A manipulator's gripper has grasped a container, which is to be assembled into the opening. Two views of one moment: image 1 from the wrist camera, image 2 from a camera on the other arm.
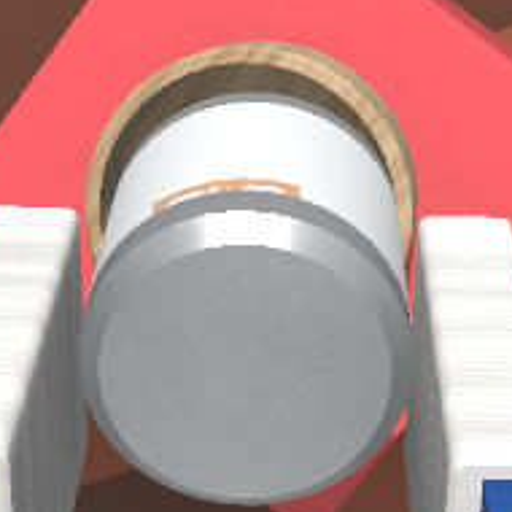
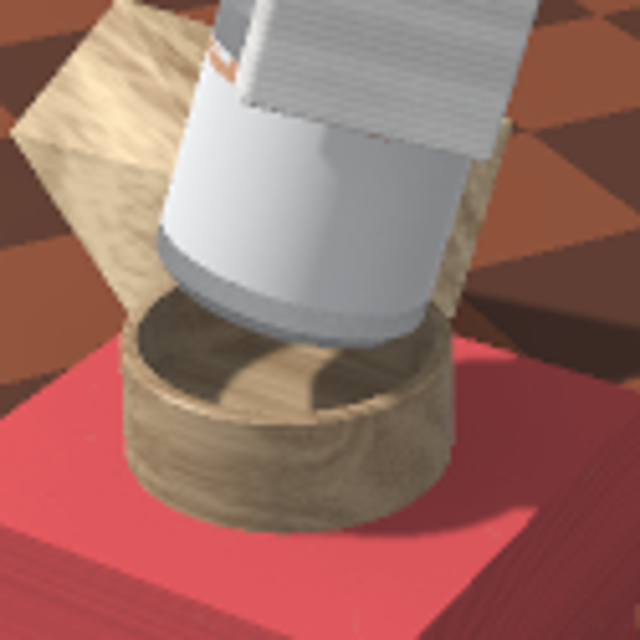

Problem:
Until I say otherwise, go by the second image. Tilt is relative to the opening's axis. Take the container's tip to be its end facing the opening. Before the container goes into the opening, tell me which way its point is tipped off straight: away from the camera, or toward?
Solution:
Toward
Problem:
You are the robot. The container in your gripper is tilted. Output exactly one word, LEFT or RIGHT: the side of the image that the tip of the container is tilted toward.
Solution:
LEFT
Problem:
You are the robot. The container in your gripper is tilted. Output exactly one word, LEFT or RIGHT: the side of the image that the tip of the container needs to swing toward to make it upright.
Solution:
RIGHT
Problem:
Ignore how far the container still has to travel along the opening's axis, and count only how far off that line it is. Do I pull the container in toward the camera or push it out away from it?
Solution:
Pull it in toward the camera, 2 mm.
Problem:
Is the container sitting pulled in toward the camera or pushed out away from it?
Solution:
Pushed out away from the camera, 2 mm.
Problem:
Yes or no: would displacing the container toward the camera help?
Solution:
Yes
